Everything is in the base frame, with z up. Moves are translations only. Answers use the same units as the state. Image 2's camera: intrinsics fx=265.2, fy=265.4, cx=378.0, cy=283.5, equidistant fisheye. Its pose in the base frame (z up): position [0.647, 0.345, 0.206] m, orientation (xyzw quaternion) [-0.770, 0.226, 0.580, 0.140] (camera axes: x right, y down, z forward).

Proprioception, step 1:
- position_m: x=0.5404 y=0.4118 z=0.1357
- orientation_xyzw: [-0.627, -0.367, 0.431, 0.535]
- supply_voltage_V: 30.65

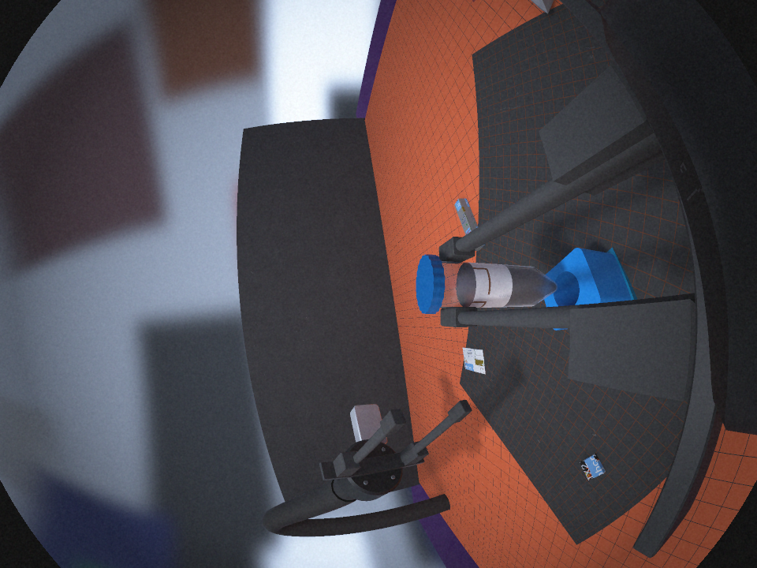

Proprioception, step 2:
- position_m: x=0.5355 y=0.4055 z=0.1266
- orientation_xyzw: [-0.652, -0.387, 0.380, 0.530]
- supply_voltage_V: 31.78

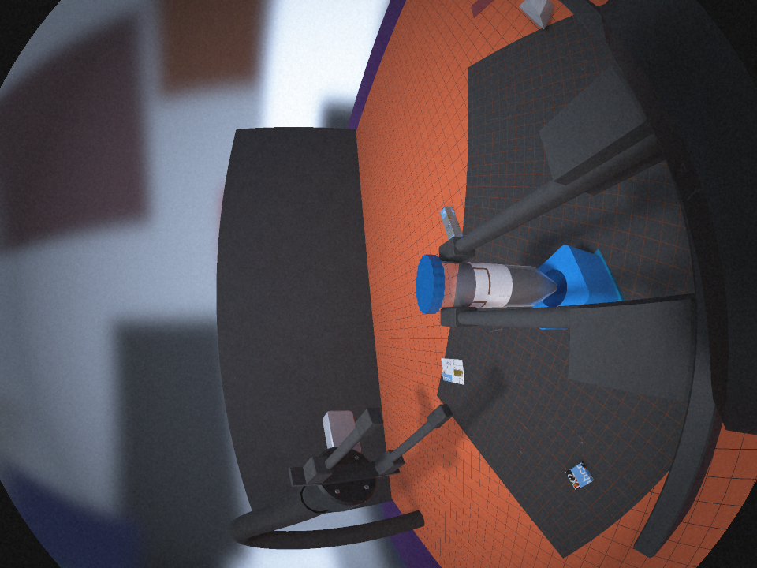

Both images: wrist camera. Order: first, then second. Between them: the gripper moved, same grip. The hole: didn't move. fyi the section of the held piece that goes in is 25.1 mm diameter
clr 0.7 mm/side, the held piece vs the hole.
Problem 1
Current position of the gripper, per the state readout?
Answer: x=0.5355 y=0.4055 z=0.1266
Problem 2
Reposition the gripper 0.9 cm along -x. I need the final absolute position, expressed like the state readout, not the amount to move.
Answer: x=0.5265 y=0.4055 z=0.1266
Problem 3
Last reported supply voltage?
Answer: 31.78 V
